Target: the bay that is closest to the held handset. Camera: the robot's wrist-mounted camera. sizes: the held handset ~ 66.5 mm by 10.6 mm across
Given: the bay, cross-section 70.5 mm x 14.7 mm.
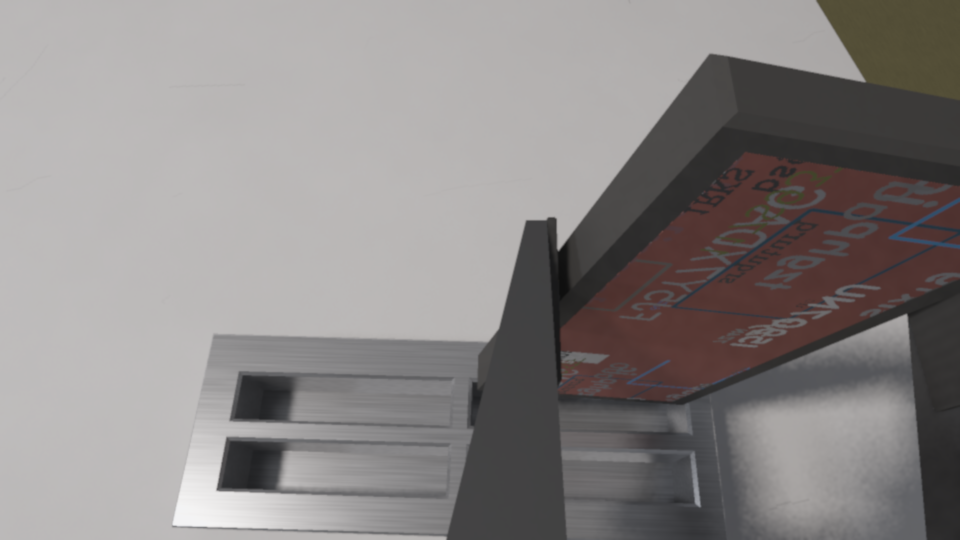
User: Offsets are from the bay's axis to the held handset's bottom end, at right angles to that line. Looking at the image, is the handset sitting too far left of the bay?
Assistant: Yes
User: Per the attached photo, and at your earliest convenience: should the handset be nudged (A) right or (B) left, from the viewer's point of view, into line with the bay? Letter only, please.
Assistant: A
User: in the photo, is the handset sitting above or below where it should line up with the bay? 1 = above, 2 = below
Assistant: 1
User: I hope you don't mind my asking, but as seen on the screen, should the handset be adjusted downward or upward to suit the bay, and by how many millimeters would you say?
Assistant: Downward, 5 mm
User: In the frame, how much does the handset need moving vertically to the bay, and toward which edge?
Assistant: 5 mm, toward the bottom edge
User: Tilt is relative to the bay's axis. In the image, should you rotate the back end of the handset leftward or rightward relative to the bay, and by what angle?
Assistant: Leftward, 13°
